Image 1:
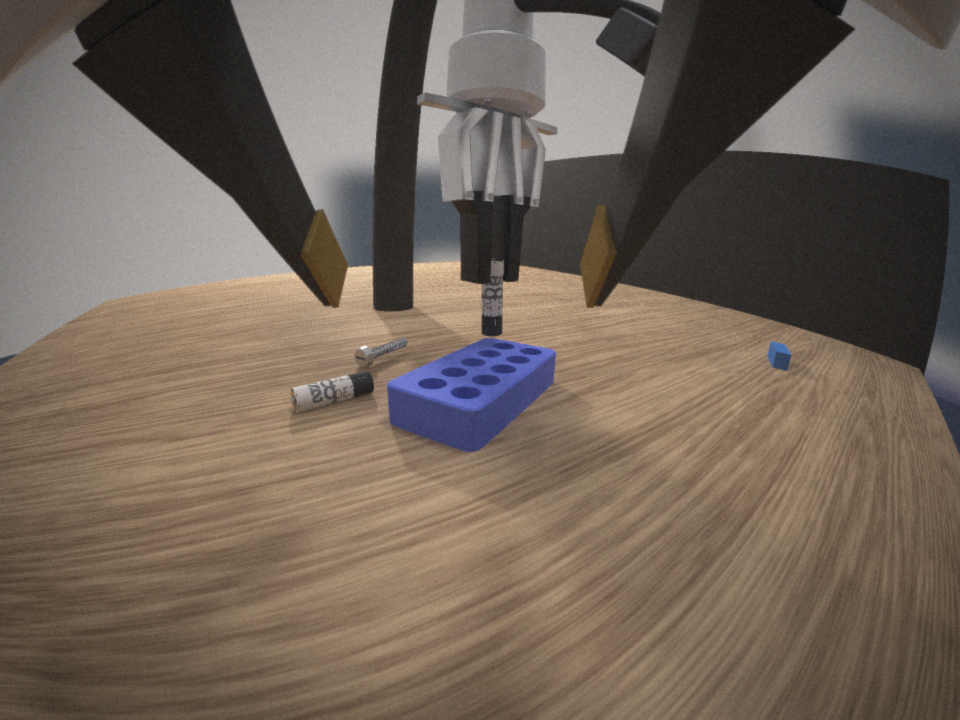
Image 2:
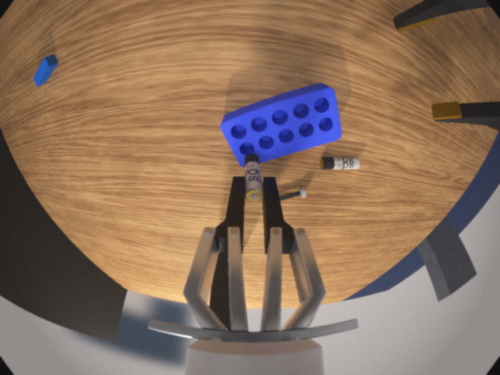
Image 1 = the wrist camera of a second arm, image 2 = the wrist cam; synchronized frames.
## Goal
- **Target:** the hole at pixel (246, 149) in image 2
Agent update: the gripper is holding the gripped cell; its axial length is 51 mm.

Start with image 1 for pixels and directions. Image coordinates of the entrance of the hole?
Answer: (503, 346)

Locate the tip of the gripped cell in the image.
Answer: (491, 333)

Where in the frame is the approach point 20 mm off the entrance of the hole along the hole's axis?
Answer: (505, 317)

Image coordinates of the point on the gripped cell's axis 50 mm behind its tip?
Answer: (492, 260)

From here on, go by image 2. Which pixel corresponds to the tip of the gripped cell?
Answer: (251, 159)

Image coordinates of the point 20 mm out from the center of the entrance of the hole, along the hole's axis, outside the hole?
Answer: (246, 160)

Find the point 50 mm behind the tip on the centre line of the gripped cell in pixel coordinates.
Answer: (254, 195)

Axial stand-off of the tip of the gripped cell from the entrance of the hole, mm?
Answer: 7.8 mm

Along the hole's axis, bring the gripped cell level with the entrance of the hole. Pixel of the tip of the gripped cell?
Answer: (251, 155)

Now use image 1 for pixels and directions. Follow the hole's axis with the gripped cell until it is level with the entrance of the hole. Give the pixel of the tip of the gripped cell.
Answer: (491, 344)

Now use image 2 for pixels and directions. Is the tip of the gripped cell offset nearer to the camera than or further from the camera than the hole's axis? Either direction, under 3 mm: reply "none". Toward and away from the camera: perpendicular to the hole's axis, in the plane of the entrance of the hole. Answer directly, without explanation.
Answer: further

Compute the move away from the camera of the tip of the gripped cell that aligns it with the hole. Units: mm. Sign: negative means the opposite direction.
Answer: -7.0

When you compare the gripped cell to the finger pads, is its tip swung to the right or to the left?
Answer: left

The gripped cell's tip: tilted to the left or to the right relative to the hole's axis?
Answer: left

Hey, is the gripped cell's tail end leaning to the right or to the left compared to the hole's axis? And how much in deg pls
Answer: right, 2 degrees
